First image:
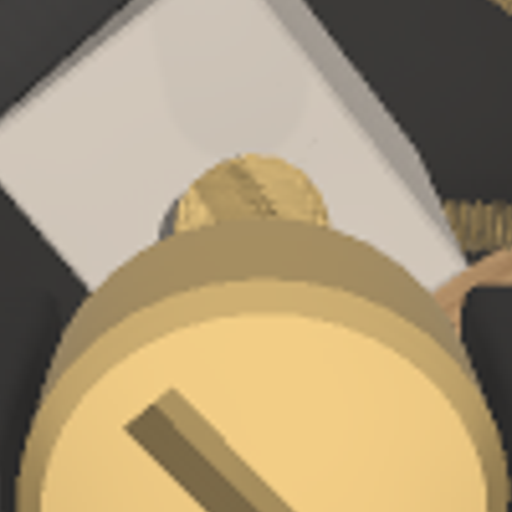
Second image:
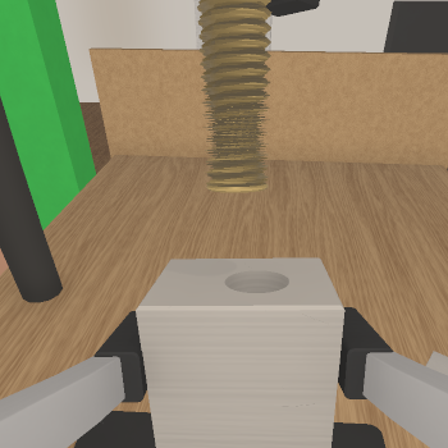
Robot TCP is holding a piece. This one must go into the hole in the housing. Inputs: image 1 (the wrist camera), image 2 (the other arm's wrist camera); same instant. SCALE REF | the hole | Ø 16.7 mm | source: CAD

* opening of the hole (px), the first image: (228, 247)
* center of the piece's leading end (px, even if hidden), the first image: (252, 229)
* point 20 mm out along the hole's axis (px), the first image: (225, 301)
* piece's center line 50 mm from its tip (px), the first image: (260, 420)
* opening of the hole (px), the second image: (256, 281)
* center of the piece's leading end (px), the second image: (237, 188)
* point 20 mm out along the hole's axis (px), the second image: (256, 201)
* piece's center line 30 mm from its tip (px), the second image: (235, 47)
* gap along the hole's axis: 22.0 mm
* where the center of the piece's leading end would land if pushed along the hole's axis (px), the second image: (239, 271)
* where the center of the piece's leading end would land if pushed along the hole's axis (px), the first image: (253, 177)

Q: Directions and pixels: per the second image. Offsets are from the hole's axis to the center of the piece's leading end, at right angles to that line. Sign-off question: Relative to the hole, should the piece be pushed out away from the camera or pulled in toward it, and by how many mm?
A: In toward the camera, 7.5 mm

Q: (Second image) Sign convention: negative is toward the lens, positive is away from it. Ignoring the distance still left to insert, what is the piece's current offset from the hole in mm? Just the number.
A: 7.5

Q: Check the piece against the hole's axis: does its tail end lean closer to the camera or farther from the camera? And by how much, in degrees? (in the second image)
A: 0°

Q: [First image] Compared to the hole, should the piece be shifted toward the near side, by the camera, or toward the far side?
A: Toward the far side, 8.5 mm.

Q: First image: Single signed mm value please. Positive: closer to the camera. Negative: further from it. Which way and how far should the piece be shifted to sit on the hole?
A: -8.5
